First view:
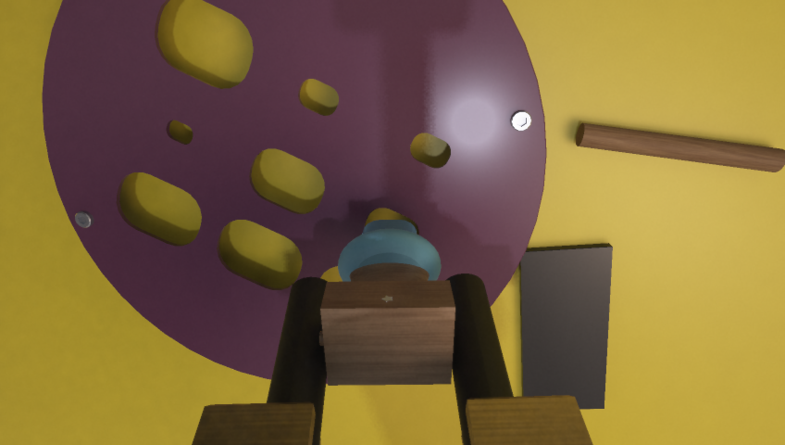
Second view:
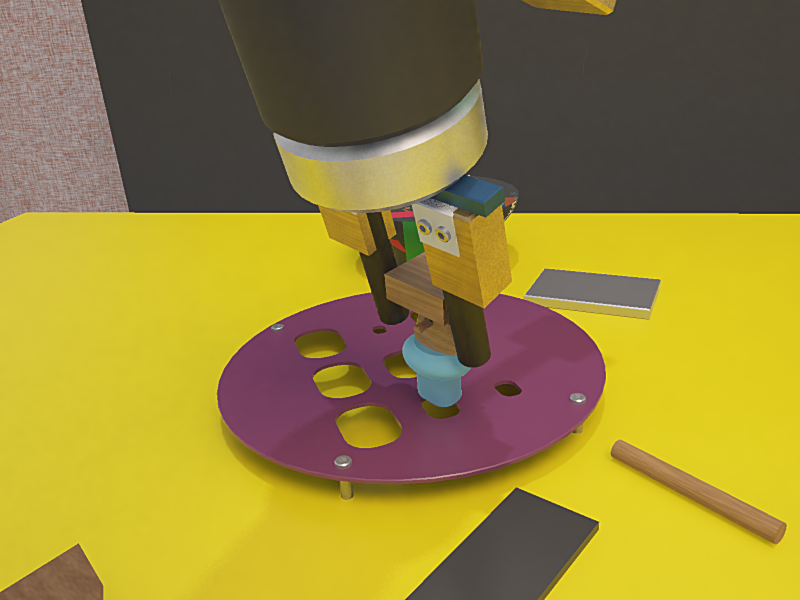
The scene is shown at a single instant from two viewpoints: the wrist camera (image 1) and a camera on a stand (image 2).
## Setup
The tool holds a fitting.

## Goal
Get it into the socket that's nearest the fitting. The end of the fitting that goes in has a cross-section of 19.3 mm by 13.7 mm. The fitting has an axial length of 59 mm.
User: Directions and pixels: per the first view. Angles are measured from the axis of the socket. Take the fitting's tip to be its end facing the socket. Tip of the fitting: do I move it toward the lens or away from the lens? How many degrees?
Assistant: Away from the lens, 4°
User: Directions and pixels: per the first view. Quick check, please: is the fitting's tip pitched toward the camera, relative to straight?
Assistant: Yes
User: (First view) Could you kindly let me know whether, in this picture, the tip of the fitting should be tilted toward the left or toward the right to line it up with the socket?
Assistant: The tip should be tilted toward the right.
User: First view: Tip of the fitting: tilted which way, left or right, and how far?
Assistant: 7° to the left
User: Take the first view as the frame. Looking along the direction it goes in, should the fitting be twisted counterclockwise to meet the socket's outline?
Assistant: No.
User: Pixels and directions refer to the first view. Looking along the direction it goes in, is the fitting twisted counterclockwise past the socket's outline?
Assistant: Yes.
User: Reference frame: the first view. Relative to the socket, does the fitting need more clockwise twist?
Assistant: Yes.
